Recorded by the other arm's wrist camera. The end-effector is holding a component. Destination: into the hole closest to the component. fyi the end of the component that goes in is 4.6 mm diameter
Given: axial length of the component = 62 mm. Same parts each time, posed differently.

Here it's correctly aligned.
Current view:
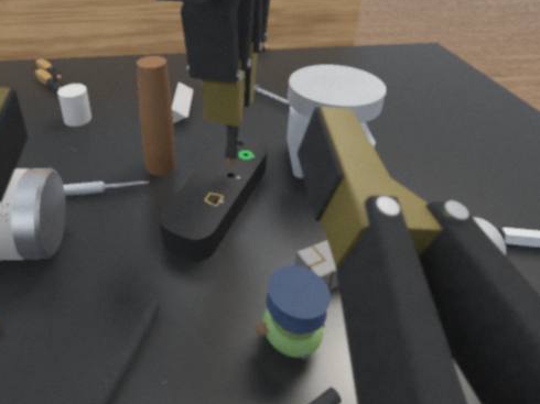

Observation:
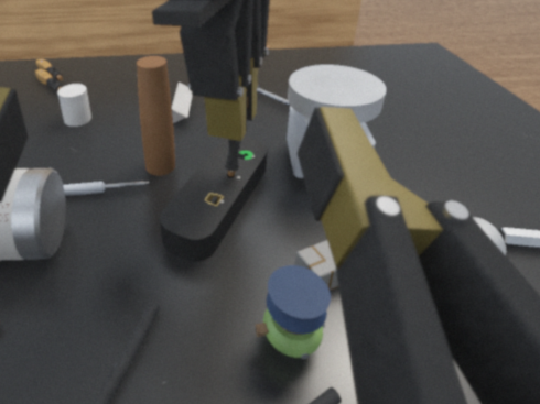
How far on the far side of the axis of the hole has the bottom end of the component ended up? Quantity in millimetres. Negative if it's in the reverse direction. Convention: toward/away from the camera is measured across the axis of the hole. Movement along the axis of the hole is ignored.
0.2
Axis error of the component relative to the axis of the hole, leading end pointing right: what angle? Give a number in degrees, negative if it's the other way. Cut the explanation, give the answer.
-2.8
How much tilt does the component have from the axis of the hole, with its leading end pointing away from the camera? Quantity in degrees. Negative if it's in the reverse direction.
2.3
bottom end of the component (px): (231, 173)
